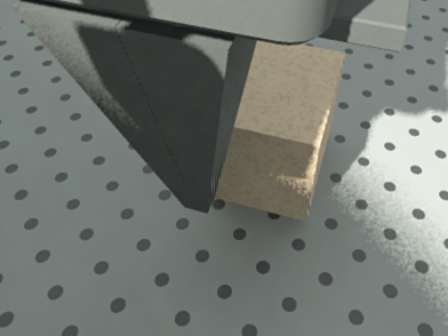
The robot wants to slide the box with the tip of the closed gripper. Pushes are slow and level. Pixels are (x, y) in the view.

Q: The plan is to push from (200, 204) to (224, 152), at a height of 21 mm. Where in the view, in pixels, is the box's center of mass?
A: (276, 127)

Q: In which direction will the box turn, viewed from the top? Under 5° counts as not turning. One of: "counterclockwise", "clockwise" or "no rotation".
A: clockwise
